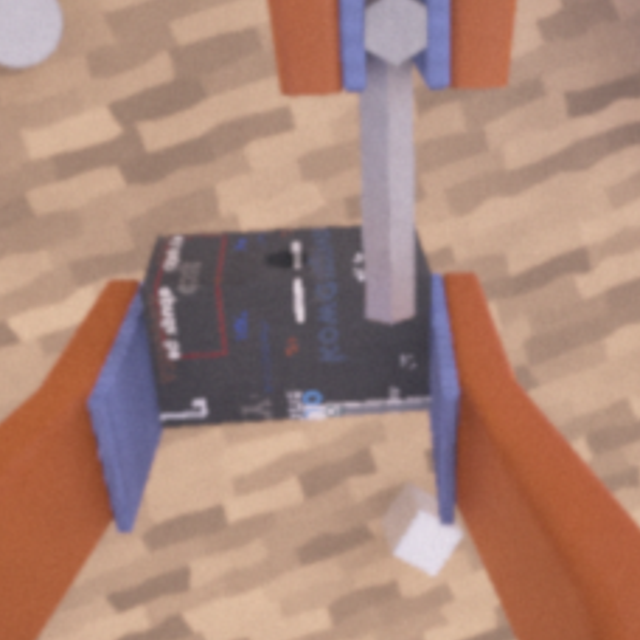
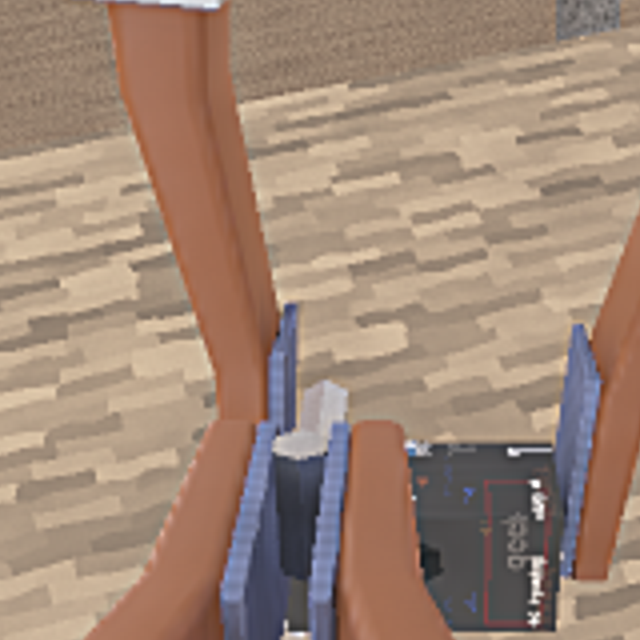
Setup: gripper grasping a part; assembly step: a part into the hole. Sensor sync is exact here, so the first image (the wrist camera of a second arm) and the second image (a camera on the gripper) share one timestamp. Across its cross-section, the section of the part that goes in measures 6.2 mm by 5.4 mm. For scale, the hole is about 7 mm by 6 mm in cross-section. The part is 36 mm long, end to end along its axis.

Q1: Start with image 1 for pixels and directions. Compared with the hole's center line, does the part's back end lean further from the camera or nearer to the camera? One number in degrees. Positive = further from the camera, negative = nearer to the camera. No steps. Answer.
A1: 0
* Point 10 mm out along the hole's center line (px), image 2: [421, 604]
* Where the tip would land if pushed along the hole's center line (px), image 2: [328, 385]
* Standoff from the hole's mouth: 0.4 cm

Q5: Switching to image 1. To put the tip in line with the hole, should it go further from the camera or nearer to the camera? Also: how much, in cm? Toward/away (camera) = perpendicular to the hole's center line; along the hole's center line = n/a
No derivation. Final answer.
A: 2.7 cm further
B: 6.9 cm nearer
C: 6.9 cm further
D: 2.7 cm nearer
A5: A
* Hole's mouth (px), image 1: [286, 259]
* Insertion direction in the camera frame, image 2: [-0.01, -0.56, 0.83]
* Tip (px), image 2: [326, 400]

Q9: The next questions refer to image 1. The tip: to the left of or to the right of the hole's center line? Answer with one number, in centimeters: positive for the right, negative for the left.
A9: 1.3

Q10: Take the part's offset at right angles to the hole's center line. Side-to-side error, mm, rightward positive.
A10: 13 mm
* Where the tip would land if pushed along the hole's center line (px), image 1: [389, 346]
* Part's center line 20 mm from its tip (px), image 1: [385, 140]
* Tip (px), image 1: [389, 313]
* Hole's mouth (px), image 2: [421, 563]

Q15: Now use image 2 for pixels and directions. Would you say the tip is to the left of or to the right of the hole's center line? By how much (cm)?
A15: 1.4 cm left
